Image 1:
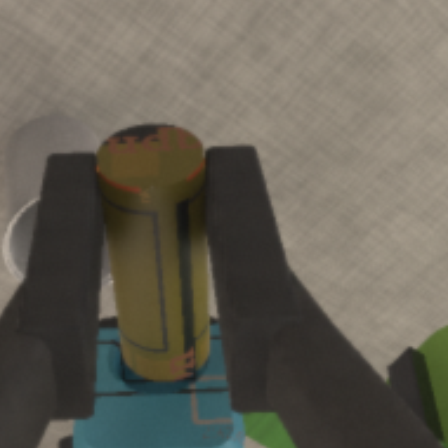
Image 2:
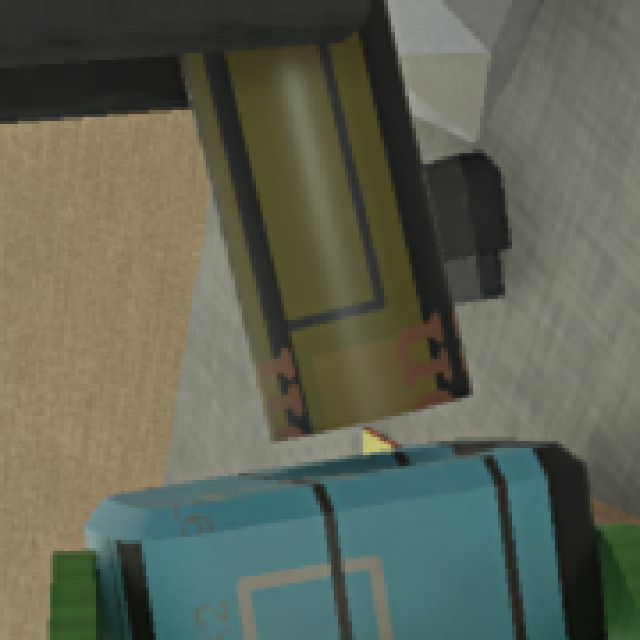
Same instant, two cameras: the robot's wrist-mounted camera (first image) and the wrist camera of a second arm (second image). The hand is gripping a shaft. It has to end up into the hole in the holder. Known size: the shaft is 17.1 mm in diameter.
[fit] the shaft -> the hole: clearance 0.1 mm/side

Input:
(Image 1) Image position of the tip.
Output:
(165, 345)
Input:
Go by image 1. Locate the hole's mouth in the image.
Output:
(158, 355)
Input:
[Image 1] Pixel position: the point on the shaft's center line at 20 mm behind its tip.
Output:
(159, 271)
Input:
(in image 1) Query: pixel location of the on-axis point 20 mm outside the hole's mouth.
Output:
(154, 277)
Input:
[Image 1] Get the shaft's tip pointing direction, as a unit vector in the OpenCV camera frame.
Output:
[0.07, 0.78, 0.62]
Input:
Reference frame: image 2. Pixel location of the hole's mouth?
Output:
(382, 461)
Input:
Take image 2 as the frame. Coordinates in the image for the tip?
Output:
(371, 418)
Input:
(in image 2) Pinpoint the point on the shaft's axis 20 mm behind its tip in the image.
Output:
(315, 176)
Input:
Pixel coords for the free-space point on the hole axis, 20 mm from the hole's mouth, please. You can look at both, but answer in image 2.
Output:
(348, 219)
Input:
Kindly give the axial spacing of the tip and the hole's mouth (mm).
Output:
3.7 mm
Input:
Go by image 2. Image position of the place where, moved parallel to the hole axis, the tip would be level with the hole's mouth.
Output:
(377, 463)
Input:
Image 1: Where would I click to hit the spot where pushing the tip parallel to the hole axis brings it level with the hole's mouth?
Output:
(166, 359)
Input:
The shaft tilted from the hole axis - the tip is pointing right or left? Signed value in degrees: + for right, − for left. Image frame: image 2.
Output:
5
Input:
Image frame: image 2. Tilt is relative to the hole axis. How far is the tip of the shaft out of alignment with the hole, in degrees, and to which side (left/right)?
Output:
5 degrees, right
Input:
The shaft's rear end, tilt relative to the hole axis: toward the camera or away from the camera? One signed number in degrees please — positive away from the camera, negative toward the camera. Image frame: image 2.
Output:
0
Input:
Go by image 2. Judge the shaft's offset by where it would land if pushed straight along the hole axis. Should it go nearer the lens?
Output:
No
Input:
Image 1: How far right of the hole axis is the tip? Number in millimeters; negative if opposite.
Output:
1.6
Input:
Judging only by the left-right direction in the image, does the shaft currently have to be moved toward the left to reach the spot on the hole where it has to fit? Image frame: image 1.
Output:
Yes
